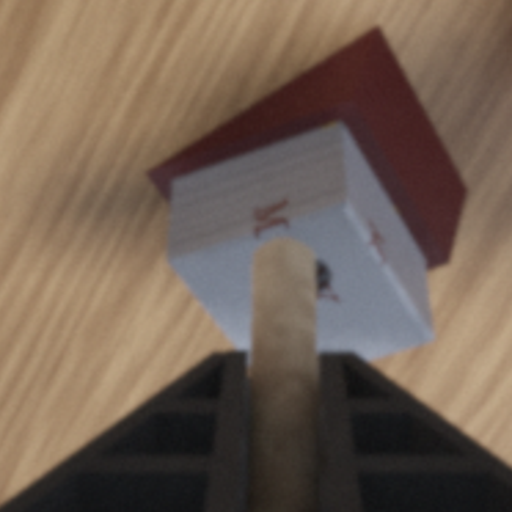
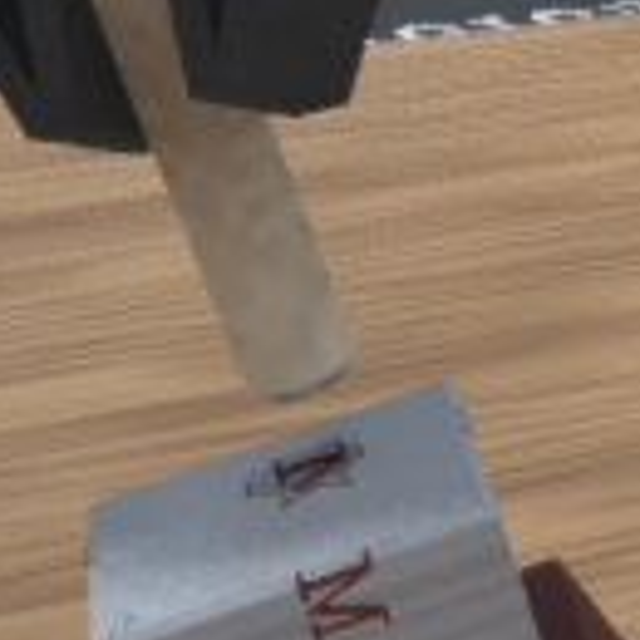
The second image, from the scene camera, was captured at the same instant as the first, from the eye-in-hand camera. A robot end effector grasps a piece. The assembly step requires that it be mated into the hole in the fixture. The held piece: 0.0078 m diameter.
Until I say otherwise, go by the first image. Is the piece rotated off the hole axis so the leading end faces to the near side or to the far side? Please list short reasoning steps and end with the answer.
If it were straight, the piece would be seen about 49° from end-on
It's seen about 55° from end-on
Its tail end leans 55 - 49 = 6° to the far side, so its leading end points to the near side
Answer: Near side
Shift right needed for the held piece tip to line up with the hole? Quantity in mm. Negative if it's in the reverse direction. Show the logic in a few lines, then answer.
Leading end at (284, 250), hole at (300, 277)
Gap along the axis ≈ 3.0 mm
Pushed straight in, it lands at (283, 232)
Its miss has a component of 15.4 px left
Scale that way ≈ 7.71 px/mm
Offset = 15.4 / 7.71 = 2.0 mm
Answer: 2.0
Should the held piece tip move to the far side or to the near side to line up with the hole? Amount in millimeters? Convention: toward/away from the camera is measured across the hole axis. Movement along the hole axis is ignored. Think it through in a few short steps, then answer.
The first image: leading end at (284, 250), hole at (300, 277)
The second image: leading end at (308, 382), hole at (303, 469)
Let g be the gap along the axis, d the offset away from the first image's camera, and s the offset to the right in the first image
s ≈ -2.0 mm
In the first image it looks -3.4 mm out along the axis: 0.77 g + 0.64 d + 0.01 s = -3.4
In the second image it looks 5.3 mm out along the axis: 0.96 g - 0.25 d - 0.12 s = 5.3
Solving: g = 3.0 mm, d = -8.8 mm
Answer: Far side, 8.8 mm
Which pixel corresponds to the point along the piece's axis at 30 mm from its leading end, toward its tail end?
(283, 480)
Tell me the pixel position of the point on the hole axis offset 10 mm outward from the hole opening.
(301, 339)
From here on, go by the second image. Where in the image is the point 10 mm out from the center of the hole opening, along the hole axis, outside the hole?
(257, 328)
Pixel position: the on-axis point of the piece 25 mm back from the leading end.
(177, 50)
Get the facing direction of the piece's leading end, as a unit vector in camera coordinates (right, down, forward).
[0.31, 0.92, 0.24]
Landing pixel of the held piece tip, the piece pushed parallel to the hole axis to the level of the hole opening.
(321, 423)
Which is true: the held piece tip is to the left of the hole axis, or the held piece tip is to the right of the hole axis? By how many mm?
Right, 2.0 mm
